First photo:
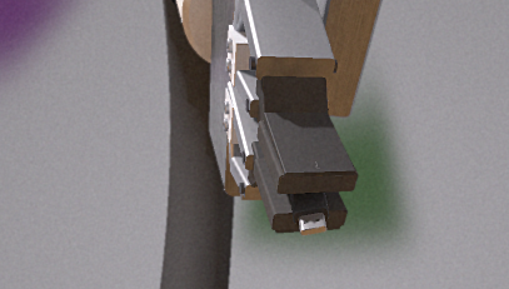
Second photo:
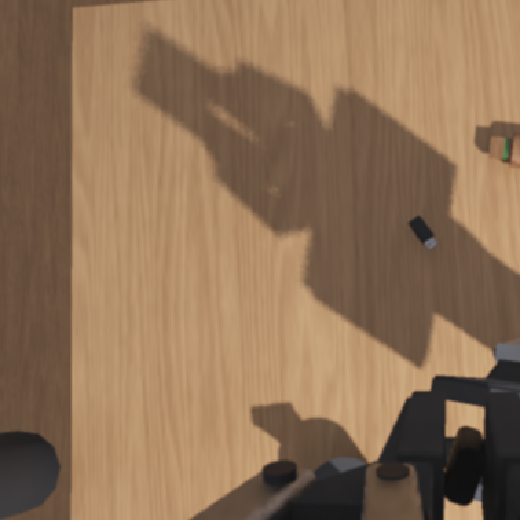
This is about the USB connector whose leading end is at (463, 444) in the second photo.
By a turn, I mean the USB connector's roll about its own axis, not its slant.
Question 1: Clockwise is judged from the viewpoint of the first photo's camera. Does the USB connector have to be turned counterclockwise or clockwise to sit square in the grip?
clockwise
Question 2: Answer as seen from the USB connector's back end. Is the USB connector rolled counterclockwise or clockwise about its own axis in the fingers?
clockwise
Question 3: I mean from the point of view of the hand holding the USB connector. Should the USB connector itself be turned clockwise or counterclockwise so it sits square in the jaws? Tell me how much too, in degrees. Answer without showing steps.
18 deg counterclockwise
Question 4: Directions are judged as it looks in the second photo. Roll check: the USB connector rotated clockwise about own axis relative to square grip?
yes
